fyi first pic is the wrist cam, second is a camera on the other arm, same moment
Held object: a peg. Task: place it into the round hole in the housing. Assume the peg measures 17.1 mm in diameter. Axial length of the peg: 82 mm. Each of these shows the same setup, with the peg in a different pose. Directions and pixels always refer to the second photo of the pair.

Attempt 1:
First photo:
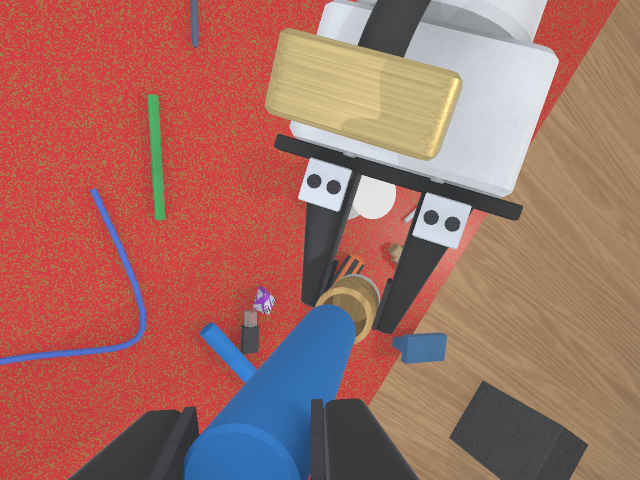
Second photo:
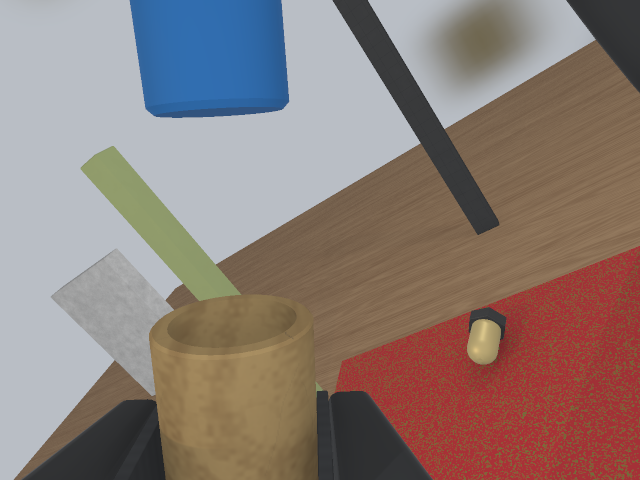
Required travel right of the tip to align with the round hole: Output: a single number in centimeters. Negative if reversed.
-0.03
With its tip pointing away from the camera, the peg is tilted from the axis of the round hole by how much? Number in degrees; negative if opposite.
0
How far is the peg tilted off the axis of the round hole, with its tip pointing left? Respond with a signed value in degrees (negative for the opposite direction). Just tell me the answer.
-2

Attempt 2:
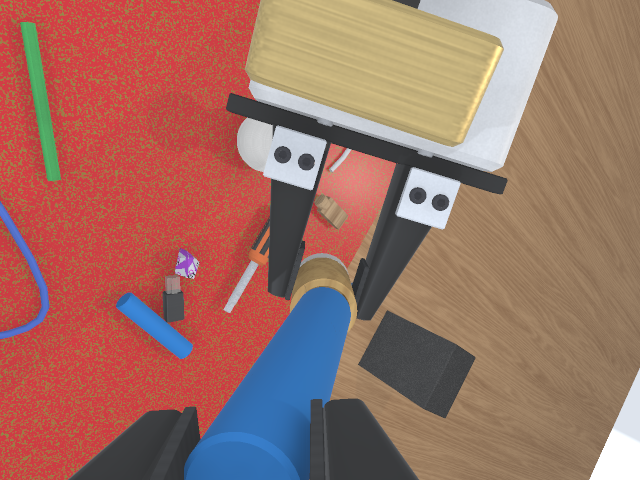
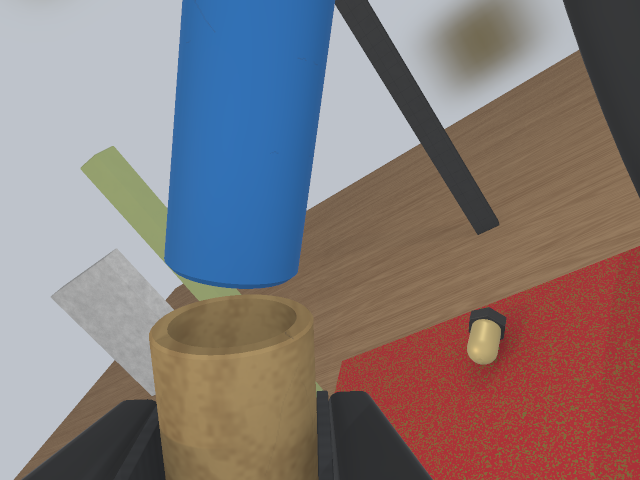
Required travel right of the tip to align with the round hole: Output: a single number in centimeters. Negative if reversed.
-0.04
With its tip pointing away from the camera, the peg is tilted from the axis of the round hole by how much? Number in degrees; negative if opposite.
+2
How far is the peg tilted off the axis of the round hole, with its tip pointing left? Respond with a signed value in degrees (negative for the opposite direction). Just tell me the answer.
+10
